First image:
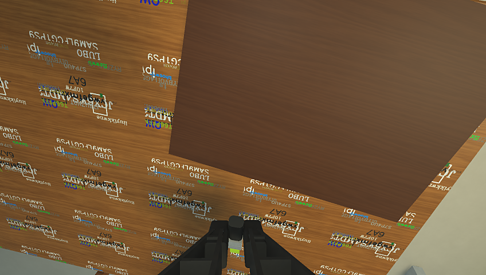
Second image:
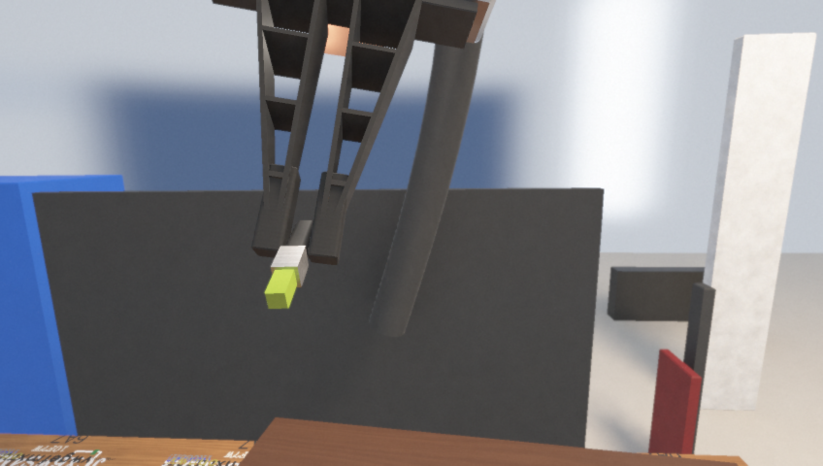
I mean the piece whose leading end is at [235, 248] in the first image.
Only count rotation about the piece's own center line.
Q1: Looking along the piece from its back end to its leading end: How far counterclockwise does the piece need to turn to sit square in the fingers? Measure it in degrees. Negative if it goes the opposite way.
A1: 10.1
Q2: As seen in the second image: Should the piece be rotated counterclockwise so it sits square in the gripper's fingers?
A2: No
